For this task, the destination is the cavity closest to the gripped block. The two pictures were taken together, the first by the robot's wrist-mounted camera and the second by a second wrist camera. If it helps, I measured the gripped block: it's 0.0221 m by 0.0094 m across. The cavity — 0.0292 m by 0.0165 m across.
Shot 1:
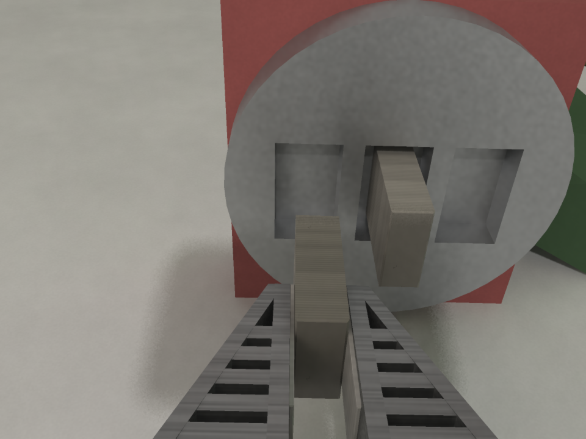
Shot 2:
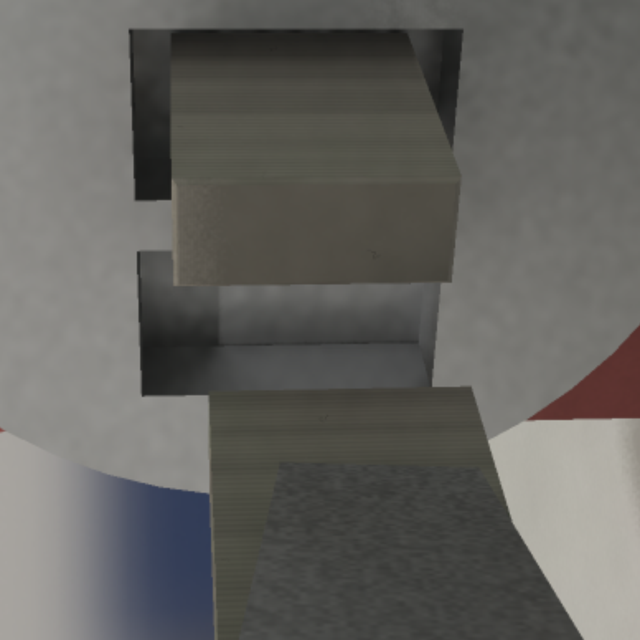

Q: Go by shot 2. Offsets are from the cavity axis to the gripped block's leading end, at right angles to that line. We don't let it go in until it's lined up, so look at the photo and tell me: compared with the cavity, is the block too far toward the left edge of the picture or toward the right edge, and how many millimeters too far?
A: Toward the right edge, 3.0 mm

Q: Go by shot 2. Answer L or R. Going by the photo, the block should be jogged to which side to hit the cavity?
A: L

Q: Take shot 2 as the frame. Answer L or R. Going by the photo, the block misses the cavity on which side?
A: R

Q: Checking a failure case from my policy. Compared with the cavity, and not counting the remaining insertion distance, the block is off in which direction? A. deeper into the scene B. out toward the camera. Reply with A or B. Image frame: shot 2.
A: B

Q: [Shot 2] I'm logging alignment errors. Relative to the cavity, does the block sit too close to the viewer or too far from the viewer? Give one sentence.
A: It sits too close to the viewer.

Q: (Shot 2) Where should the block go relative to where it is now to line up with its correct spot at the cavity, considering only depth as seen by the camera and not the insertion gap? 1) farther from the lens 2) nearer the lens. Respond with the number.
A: 1
